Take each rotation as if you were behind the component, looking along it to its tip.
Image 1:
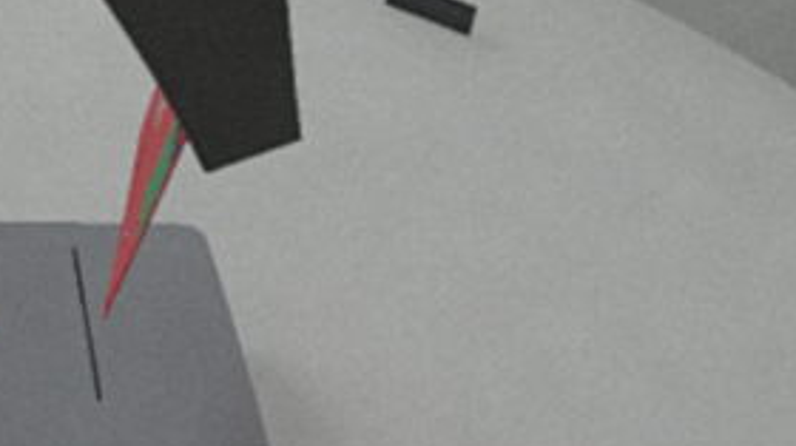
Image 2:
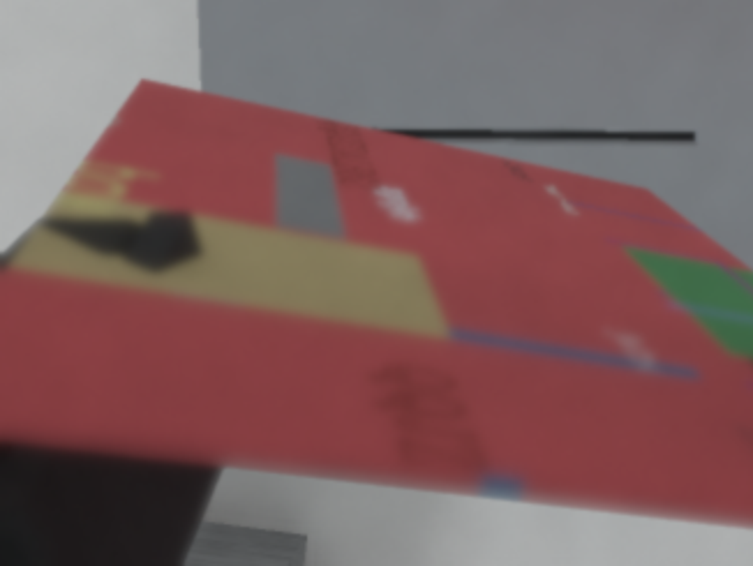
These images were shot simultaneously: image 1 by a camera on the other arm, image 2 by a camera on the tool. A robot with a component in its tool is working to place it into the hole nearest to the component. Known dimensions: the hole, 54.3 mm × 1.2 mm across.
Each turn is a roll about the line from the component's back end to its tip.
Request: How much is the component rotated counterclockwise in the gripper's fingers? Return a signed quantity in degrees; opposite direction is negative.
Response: -16

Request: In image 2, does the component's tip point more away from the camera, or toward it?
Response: away
